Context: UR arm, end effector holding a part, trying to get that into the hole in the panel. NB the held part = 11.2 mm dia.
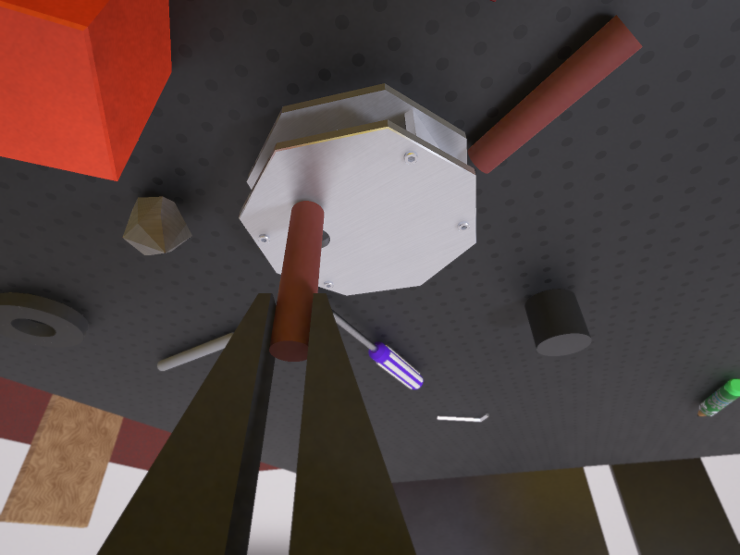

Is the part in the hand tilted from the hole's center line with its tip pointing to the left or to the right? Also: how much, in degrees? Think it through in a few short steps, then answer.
Tip at (307, 213)
50 mm back along its center line: (292, 341)
If it were straight, that would be at (295, 347)
The difference has a component of 3.5 px to the left
At about 3.79 px/mm, that's 3.5 / 3.79 = 0.9 mm
Its rear end leans asin(0.9 / 50) = 1° that way, so its tip points to the right
Answer: 1 degree right

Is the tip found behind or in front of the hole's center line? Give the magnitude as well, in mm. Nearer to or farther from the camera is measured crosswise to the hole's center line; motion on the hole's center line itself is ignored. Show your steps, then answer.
Tip at (307, 213), hole at (314, 238)
Gap along the axis ≈ 1.6 mm
Pushed straight in, it lands at (308, 210)
Its miss has a component of 27.9 px toward the viewer
Scale that way ≈ 1.89 px/mm
Offset = 27.9 / 1.89 = 14.8 mm
Answer: 14.8 mm in front

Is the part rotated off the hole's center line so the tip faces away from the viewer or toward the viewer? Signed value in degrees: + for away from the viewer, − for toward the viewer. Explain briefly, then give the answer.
If it were straight, the part would be seen about 46° from end-on
It's seen about 43° from end-on
Its rear end leans 46 - 43 = 3° toward the viewer, so its tip points away from the viewer
Answer: 3
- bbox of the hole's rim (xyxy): [298, 228, 330, 248]
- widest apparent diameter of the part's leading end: 33 px
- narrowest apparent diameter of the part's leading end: 24 px
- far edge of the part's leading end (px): (306, 225)
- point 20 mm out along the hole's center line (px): (311, 283)
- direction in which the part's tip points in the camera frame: [0.00, -0.78, 0.63]
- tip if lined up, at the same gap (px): (314, 242)
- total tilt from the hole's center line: 4 degrees
